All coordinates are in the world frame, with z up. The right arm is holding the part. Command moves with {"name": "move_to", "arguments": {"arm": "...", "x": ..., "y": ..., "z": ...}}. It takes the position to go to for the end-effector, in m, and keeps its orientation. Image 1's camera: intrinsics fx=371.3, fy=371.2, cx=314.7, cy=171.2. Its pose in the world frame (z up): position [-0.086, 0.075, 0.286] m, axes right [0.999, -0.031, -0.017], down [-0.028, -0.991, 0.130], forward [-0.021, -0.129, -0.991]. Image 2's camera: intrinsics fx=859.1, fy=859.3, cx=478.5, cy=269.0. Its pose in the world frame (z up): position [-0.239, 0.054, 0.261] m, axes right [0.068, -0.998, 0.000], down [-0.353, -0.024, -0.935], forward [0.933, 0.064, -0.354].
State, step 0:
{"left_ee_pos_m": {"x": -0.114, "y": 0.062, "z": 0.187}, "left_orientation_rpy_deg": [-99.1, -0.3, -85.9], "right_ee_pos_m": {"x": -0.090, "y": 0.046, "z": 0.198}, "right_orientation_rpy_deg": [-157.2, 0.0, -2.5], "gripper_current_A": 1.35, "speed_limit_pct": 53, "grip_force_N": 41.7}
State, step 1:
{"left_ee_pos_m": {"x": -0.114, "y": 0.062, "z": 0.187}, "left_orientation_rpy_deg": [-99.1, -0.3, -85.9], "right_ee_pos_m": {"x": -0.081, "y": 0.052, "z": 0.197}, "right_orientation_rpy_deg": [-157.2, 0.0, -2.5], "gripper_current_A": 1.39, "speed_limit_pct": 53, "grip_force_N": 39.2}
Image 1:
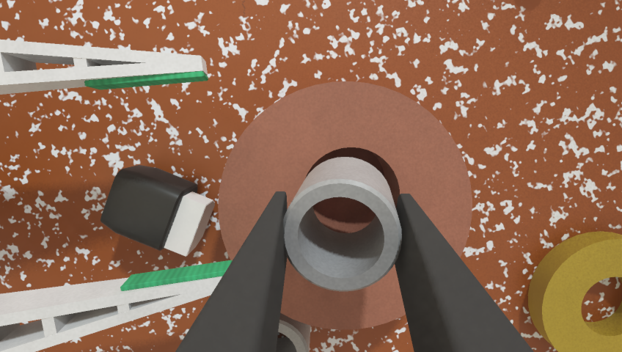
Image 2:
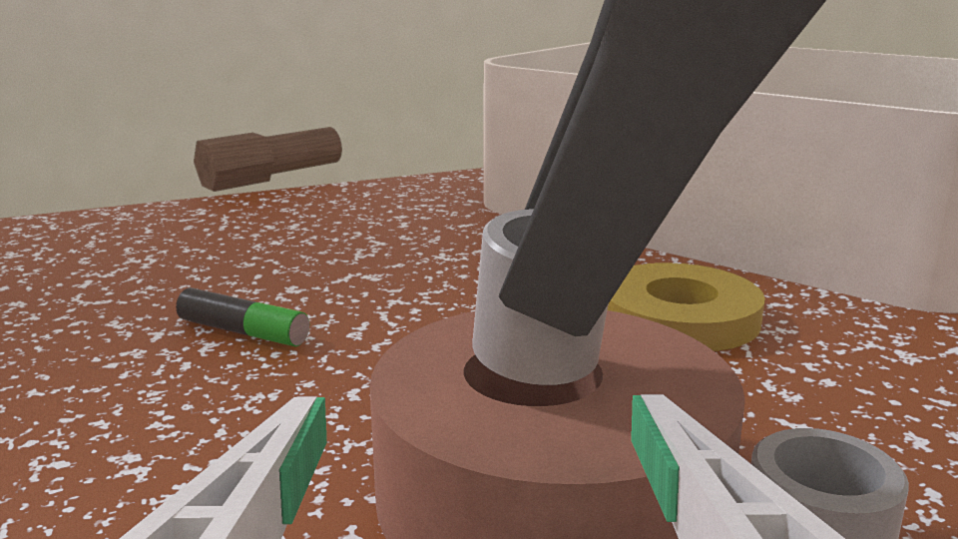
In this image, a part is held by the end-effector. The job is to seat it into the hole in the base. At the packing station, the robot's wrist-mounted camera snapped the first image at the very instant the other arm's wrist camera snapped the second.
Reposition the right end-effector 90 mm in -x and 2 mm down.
{"name": "move_to", "arguments": {"arm": "right", "x": -0.171, "y": 0.052, "z": 0.195}}
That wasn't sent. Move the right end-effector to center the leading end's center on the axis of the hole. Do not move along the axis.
{"name": "move_to", "arguments": {"arm": "right", "x": -0.079, "y": 0.052, "z": 0.197}}
